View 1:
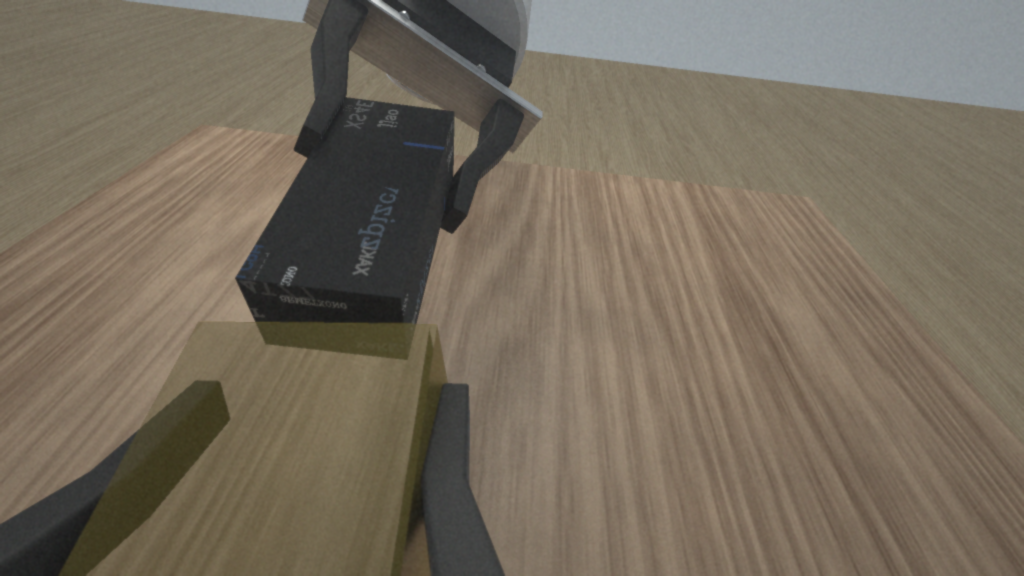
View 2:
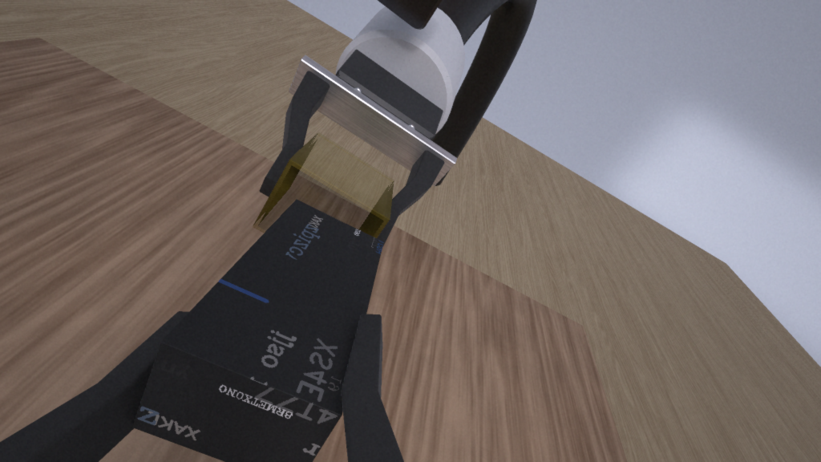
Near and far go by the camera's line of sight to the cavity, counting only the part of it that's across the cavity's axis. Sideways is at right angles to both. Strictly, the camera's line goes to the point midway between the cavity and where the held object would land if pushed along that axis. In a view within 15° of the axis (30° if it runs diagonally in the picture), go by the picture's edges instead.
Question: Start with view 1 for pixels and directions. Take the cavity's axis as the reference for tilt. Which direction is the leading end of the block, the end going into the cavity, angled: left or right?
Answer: left
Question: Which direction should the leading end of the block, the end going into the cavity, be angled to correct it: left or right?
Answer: right
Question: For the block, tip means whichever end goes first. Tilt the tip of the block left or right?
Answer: Right
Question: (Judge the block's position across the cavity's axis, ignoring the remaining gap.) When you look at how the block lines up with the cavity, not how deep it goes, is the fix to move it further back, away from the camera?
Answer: No
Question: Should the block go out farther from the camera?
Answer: No
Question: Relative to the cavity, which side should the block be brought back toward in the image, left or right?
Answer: Right
